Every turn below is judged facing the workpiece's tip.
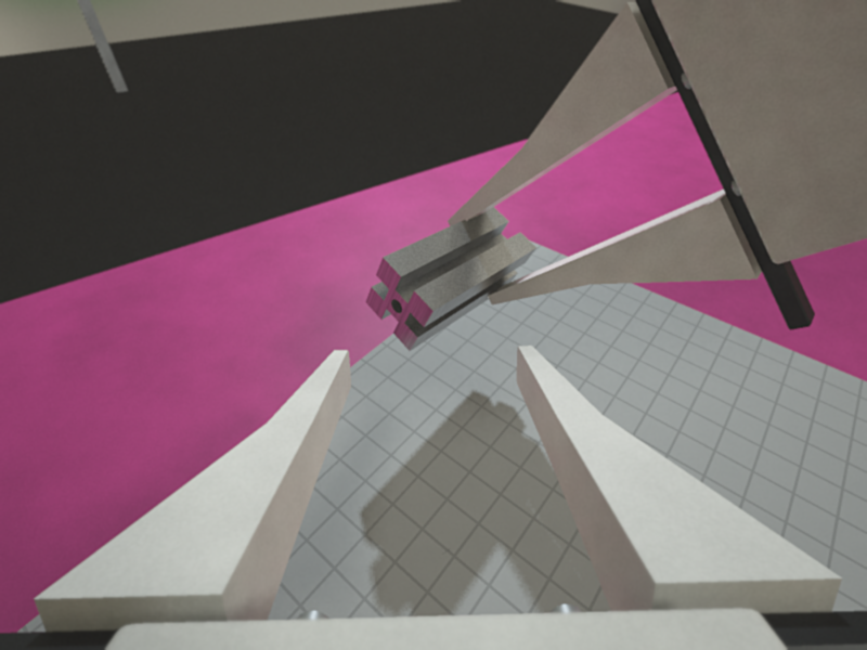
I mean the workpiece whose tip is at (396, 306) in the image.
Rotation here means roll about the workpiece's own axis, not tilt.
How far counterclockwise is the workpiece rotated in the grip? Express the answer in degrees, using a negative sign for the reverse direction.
+23

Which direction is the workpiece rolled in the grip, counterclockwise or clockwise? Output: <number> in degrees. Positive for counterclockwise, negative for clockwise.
+23
